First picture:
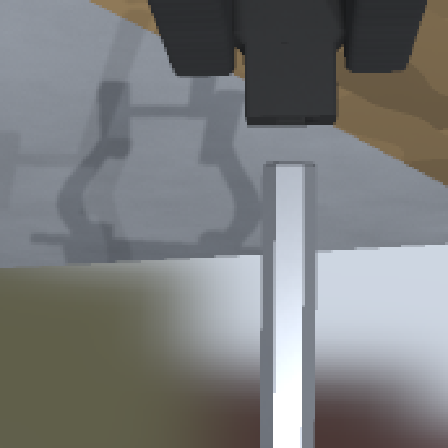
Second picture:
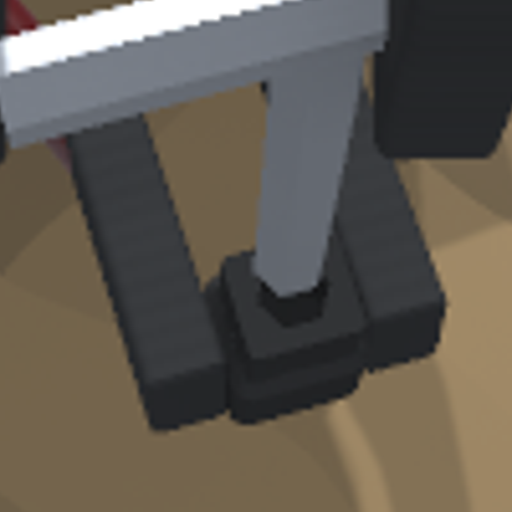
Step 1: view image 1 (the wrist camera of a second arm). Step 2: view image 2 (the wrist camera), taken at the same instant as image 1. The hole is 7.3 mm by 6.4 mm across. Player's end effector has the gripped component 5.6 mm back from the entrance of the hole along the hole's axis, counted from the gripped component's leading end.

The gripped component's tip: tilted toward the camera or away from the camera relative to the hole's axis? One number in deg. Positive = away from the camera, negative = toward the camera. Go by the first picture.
-1.3
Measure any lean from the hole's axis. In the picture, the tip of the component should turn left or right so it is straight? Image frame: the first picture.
left
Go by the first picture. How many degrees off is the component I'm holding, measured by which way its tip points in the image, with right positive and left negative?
1.7°
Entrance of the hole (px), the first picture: [291, 121]
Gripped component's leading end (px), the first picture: [289, 163]
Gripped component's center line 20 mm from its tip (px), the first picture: [288, 318]
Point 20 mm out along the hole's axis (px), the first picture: [294, 274]
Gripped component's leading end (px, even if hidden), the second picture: [289, 262]
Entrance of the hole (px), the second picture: [293, 293]
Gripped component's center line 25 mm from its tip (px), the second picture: [301, 183]
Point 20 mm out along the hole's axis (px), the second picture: [308, 229]
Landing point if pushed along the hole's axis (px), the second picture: [285, 279]
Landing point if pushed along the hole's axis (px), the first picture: [288, 119]
